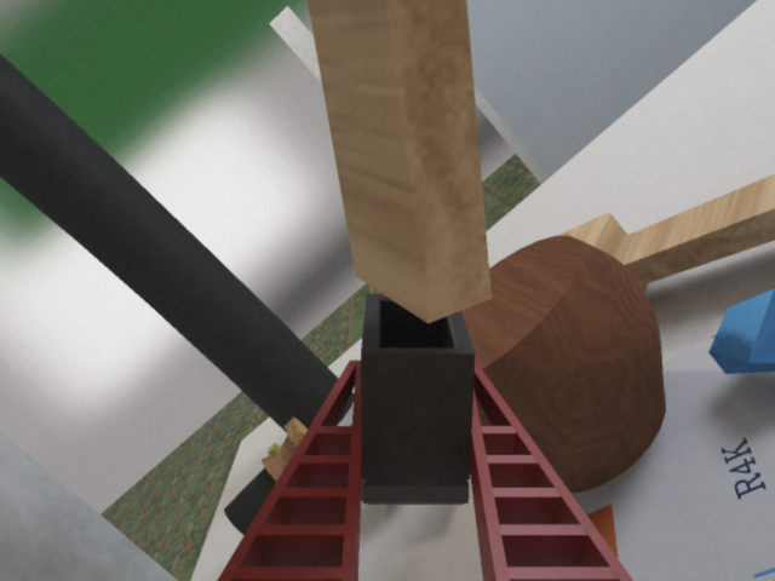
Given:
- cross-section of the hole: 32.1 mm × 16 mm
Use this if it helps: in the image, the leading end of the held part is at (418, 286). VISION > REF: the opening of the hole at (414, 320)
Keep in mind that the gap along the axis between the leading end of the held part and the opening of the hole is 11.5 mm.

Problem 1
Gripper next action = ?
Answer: Tilt the held part's tail end 8° to the right and 7° further from the camera, pivoting on its tip. Twist it 28° clockwise, as seen from its tail end. Shift the held part 1 mm to the left and 11 mm further from the camera. Then push it straight in.

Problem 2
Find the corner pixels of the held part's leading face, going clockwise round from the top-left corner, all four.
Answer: (355, 276), (411, 257), (491, 298), (428, 323)

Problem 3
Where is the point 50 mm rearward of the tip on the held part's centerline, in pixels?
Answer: (385, 37)

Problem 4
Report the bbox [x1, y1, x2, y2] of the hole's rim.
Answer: [378, 298, 455, 347]

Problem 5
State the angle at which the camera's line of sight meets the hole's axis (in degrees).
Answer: 70°

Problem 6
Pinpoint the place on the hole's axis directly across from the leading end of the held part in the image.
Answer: (414, 272)

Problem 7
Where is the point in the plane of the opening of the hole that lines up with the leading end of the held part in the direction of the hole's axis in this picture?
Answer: (418, 337)
